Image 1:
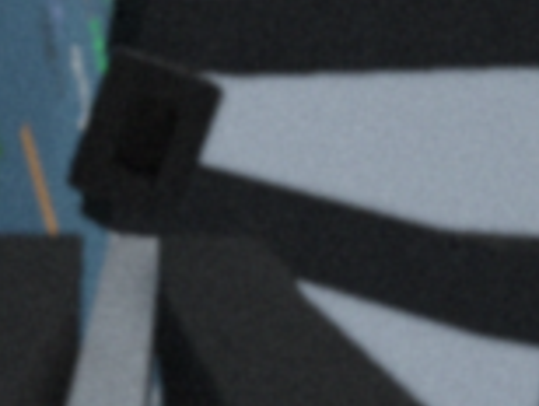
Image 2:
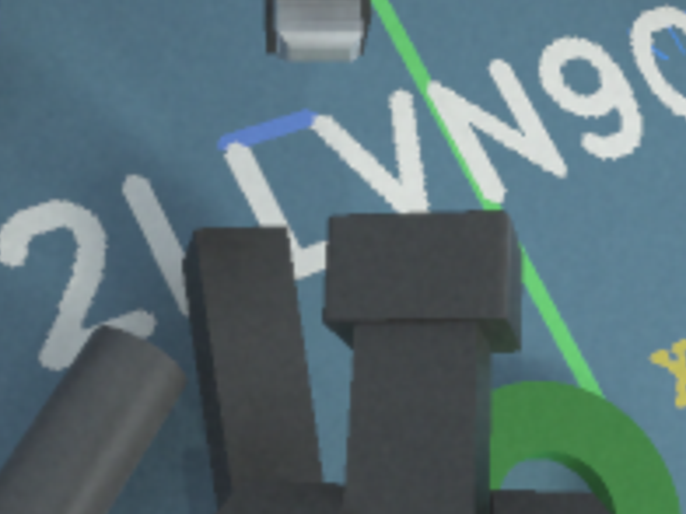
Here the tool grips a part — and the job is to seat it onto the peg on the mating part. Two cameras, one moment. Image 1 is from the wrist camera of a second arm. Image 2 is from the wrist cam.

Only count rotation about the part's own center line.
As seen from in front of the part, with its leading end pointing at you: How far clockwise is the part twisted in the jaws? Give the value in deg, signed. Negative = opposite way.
11
